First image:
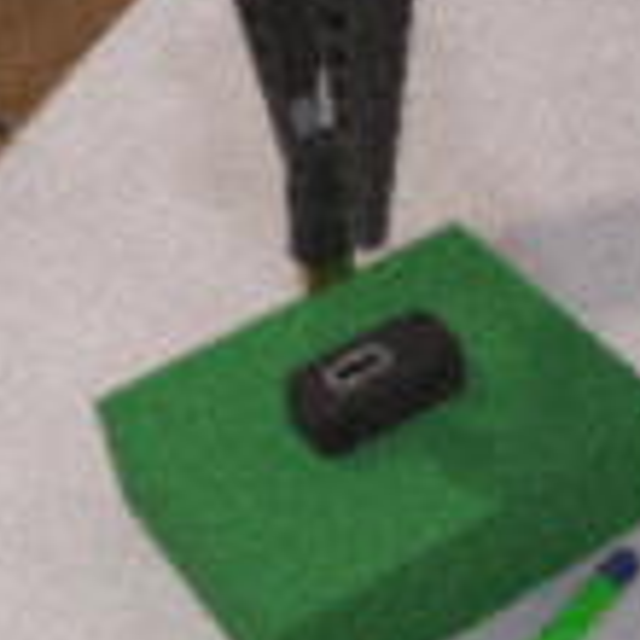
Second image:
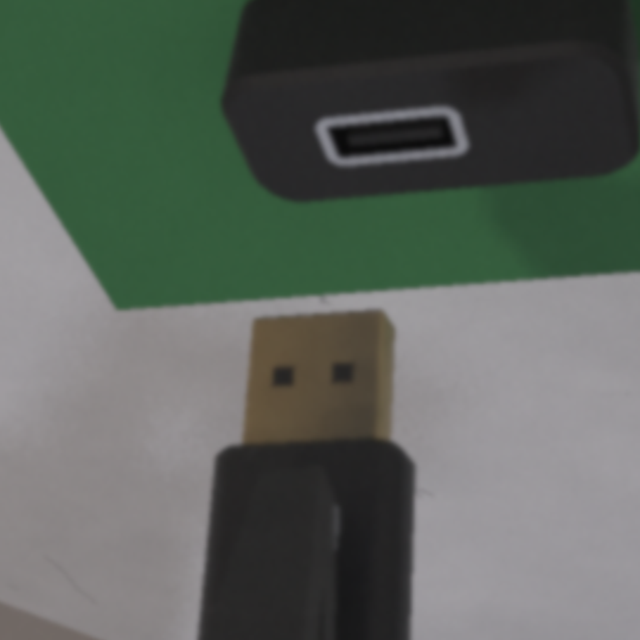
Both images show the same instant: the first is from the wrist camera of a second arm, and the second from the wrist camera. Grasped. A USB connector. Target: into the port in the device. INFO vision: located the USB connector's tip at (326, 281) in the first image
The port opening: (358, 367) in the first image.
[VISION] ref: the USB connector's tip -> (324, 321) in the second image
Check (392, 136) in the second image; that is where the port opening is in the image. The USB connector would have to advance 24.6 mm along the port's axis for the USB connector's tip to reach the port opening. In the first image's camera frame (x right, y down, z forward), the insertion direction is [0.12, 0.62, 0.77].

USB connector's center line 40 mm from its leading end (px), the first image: (328, 152)
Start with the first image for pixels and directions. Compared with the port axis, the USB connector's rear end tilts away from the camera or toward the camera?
toward
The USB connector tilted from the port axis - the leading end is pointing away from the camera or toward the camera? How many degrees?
away, 11 degrees
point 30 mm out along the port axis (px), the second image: (361, 394)
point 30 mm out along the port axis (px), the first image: (344, 264)
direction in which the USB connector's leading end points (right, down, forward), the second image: [0.03, -0.87, 0.49]
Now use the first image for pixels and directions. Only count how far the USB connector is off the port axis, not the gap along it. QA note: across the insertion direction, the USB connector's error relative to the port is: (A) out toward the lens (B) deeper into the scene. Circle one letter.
B
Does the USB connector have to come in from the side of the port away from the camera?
Yes
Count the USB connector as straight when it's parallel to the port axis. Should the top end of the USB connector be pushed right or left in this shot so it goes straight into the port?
Left.
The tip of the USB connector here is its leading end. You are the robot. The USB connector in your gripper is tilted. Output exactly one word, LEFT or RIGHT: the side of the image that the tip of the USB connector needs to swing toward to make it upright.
RIGHT
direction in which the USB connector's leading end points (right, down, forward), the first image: [0.00, 0.47, 0.88]
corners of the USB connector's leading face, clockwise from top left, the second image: (251, 316), (383, 307), (396, 326), (268, 335)
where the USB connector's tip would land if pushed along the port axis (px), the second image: (353, 115)
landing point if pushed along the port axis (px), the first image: (338, 364)
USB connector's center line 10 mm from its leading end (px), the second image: (317, 431)
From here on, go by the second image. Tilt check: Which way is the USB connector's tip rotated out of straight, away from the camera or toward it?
The tip is rotated 12° toward the camera.
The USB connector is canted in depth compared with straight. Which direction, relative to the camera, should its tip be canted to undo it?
Away from the camera
